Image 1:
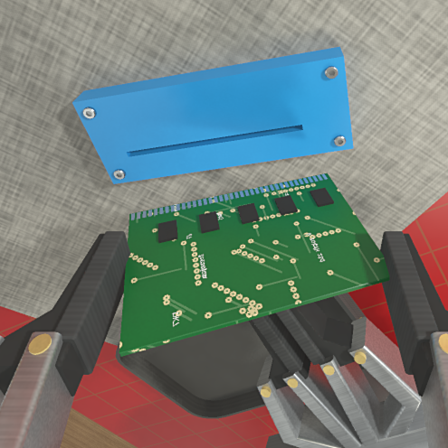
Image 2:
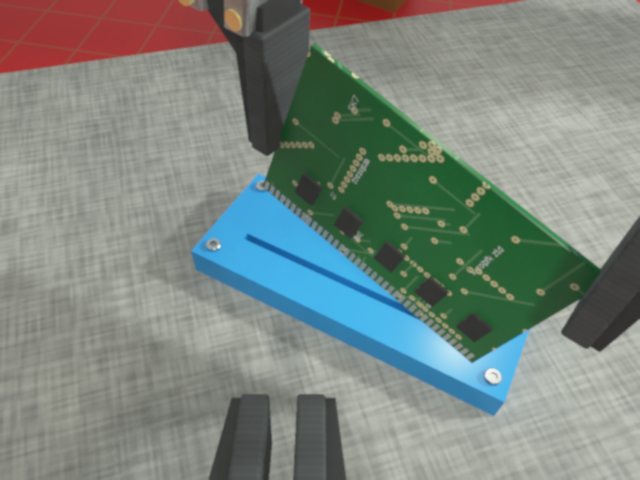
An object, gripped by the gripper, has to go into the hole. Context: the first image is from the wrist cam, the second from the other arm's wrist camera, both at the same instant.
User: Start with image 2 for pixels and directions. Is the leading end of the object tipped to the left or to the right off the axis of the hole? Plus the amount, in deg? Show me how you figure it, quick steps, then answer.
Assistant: Leading end at (365, 271)
50 mm back along its center line: (447, 168)
If it were straight, that would be at (388, 137)
The difference has a component of 61.7 px to the right
At about 4.74 px/mm, that's 61.7 / 4.74 = 13.0 mm
Its rear end leans asin(13.0 / 50) = 15° that way, so its leading end points to the left
=> left, 15°

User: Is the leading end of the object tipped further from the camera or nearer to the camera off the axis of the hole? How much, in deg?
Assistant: further, 6°

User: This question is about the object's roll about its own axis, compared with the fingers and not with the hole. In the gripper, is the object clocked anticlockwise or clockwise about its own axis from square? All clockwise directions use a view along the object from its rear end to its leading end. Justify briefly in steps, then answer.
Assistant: Across its leading end, its midline runs from (268, 189) to (468, 357)
Square in the fingers, that would run from (271, 186) to (465, 361)
So it's rolled about 2° anticlockwise
=> anticlockwise

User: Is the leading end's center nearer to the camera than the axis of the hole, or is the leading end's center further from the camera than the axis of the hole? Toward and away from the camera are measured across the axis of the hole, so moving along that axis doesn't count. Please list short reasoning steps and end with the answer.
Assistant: Image 2: leading end at (365, 271), hole at (344, 281)
Image 1: leading end at (234, 193), hole at (213, 141)
Let g be the gap along the axis, d the offset away from image 2's camera, and s the offset to the right in image 2
s ≈ 5.8 mm
In image 2 it looks 3.7 mm out along the axis: 0.56 g + 0.82 d - 0.02 s = 3.7
In image 1 it looks 17.6 mm out along the axis: 0.56 g - 0.57 d - 0.6 s = 17.6
Solving: g = 25.0 mm, d = -12.4 mm
=> nearer

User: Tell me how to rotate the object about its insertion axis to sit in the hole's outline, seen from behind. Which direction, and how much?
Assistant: Counterclockwise, 8 degrees
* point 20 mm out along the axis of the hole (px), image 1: (205, 169)
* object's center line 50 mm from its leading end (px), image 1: (265, 301)
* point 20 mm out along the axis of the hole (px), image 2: (349, 244)
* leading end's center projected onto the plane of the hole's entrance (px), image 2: (357, 316)
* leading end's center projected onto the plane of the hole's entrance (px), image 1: (239, 156)

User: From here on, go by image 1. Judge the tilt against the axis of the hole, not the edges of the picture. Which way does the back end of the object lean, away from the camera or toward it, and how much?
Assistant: Toward the camera, 6 degrees.

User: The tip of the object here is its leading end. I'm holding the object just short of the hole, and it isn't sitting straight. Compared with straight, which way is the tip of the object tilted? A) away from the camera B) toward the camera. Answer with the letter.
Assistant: A

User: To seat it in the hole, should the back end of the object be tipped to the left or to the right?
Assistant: left

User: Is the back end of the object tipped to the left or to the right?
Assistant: right
